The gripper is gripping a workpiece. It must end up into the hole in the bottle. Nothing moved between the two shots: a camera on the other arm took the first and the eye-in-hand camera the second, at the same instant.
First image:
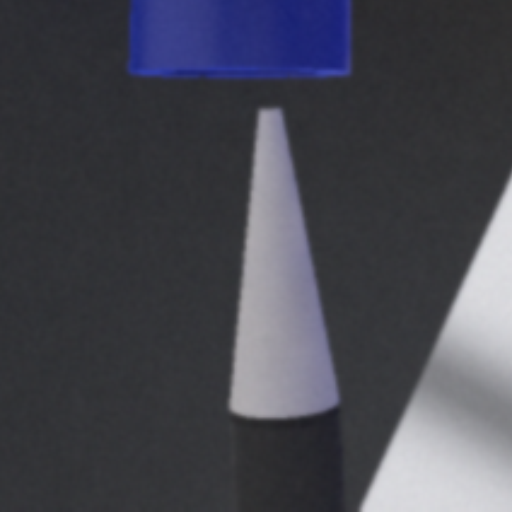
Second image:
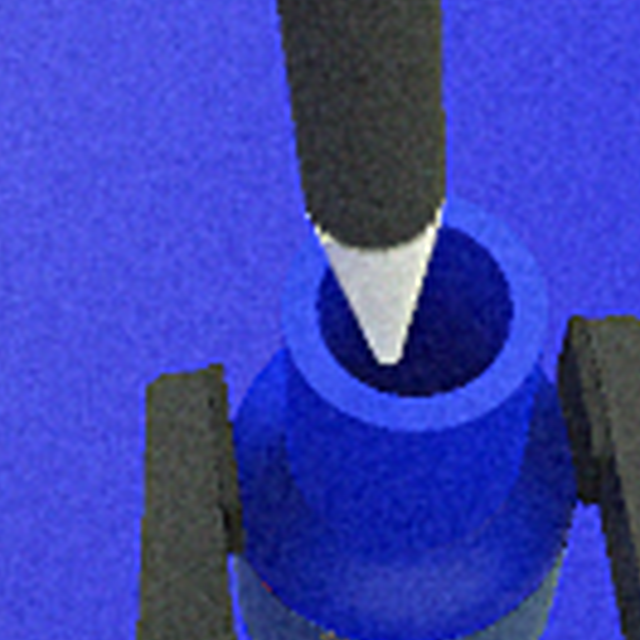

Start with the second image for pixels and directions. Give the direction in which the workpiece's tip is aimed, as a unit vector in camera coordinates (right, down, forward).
[0.00, 0.52, 0.86]
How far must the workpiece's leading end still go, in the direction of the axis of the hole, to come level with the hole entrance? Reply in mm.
3.9 mm
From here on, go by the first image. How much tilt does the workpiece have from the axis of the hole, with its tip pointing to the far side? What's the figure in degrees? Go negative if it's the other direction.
-0.2
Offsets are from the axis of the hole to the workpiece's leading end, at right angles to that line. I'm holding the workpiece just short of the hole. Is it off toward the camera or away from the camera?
It's off toward the camera.
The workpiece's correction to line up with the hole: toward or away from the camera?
Away
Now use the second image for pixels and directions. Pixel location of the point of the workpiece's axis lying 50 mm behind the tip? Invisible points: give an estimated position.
(361, 28)
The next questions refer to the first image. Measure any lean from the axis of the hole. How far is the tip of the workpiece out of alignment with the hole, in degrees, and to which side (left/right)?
3.2 degrees, left
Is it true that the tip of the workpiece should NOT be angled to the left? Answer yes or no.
yes
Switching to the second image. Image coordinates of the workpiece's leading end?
(387, 352)
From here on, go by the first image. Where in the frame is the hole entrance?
(240, 72)
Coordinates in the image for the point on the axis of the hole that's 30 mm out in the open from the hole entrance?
(237, 370)
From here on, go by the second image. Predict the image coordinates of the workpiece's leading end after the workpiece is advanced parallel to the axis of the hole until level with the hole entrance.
(386, 371)
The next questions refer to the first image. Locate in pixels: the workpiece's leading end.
(270, 109)
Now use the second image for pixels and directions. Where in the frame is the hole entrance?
(415, 306)
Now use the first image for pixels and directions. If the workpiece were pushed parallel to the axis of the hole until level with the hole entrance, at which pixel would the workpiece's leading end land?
(270, 70)
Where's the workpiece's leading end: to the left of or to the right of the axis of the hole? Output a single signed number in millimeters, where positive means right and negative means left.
3.0
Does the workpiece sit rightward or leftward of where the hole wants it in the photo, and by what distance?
Rightward, 3.0 mm
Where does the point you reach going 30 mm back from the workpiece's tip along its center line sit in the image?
(285, 425)
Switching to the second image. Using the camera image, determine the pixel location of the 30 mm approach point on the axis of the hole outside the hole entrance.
(428, 131)
